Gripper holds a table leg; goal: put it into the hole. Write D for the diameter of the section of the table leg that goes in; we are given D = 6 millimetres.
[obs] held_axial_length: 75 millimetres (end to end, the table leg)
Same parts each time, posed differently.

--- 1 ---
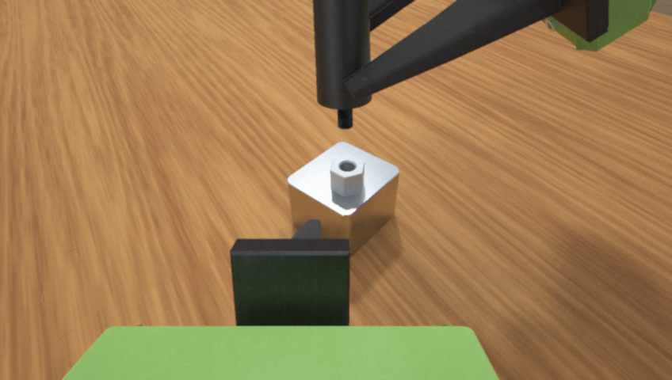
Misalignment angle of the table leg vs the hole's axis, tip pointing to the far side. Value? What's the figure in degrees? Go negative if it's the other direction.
-7
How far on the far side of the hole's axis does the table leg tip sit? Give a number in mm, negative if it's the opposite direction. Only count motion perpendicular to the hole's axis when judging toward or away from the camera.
-9
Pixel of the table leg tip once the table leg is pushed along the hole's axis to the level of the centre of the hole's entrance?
(345, 179)
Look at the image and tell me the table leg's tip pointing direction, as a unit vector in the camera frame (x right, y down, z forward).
[0.05, 0.82, 0.58]

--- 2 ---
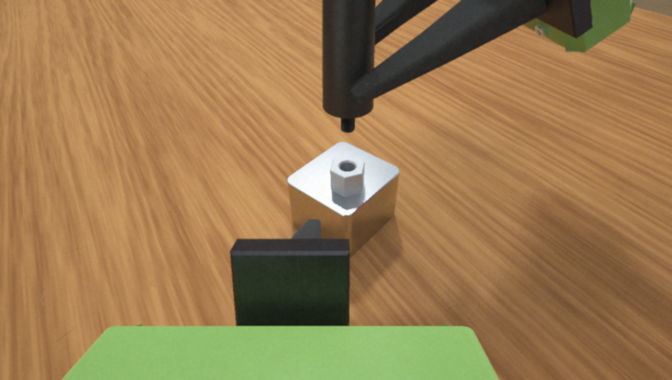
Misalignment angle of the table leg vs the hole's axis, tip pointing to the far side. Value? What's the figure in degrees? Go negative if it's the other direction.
0
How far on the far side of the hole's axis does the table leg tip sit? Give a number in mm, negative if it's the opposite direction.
0
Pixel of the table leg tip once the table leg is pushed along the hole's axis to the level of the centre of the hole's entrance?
(347, 165)
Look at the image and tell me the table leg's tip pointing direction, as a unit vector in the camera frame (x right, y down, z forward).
[0.01, 0.74, 0.67]

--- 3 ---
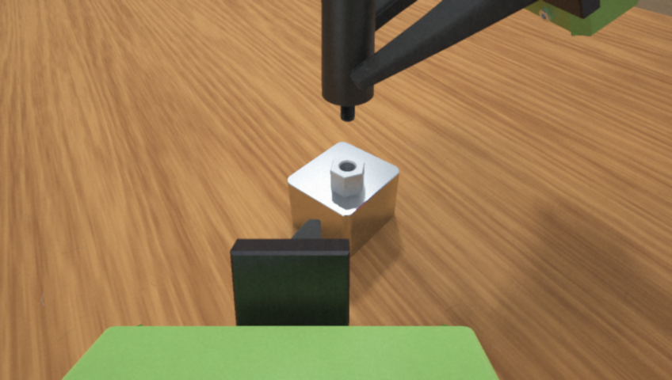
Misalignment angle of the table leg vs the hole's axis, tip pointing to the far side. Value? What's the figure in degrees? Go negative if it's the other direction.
0
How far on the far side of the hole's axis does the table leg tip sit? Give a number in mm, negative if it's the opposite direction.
0
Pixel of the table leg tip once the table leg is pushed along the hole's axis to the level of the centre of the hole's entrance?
(347, 165)
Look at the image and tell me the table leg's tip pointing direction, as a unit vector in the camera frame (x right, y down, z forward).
[0.01, 0.74, 0.67]

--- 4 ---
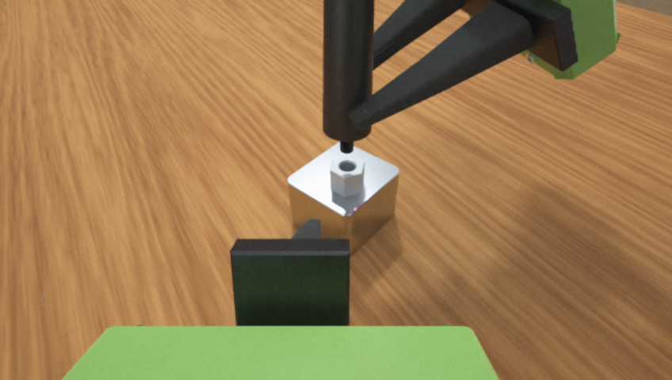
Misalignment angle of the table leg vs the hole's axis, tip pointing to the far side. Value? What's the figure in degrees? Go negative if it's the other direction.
0
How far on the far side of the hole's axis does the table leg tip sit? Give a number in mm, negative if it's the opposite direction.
0
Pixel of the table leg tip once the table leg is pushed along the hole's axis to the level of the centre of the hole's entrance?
(346, 166)
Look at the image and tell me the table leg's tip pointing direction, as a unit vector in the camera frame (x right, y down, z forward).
[0.01, 0.74, 0.67]

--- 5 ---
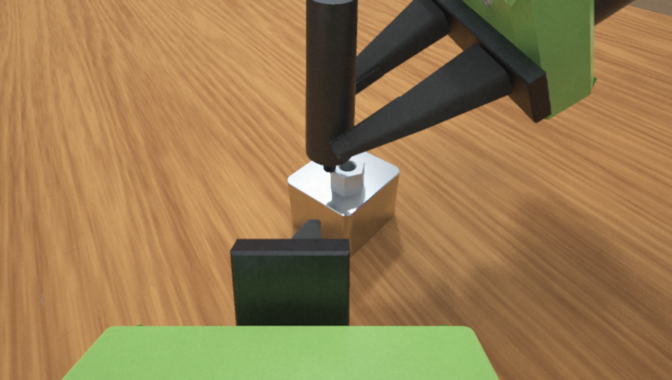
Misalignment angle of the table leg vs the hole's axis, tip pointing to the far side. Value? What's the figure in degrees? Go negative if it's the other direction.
6
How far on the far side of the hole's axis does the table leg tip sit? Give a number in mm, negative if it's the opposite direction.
-2
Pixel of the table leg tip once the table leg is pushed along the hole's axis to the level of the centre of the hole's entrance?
(329, 169)
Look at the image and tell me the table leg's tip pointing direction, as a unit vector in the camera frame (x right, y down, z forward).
[-0.02, 0.66, 0.75]

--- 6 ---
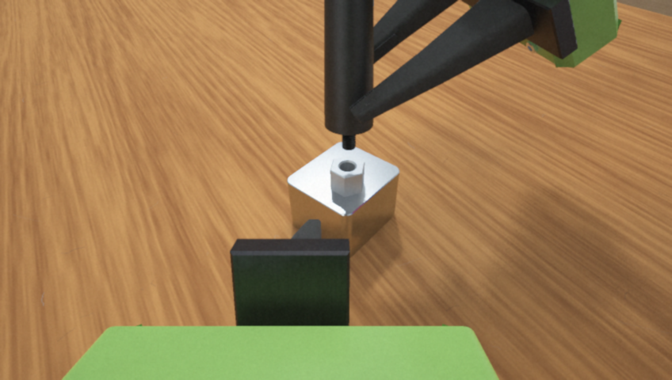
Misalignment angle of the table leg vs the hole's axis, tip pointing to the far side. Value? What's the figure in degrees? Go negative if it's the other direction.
-6
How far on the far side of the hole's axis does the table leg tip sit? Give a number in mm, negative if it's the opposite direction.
0
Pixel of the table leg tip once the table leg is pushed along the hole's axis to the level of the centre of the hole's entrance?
(348, 165)
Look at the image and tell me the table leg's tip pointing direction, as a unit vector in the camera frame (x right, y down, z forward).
[0.02, 0.80, 0.59]

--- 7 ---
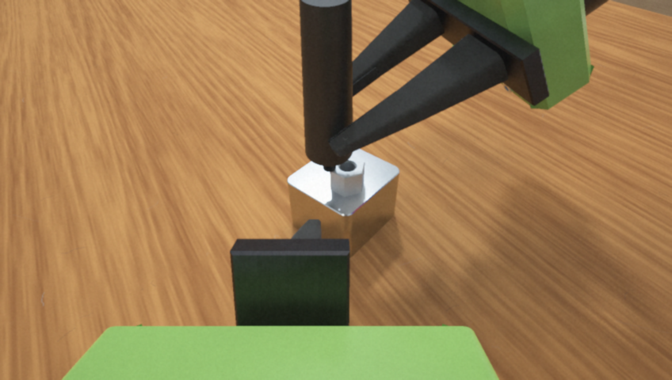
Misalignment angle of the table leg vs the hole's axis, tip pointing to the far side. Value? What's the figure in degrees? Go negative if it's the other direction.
8
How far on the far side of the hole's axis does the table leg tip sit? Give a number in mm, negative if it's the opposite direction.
-2
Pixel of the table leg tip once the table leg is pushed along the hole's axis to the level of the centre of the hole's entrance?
(329, 168)
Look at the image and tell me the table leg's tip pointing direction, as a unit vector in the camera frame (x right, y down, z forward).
[0.00, 0.65, 0.76]
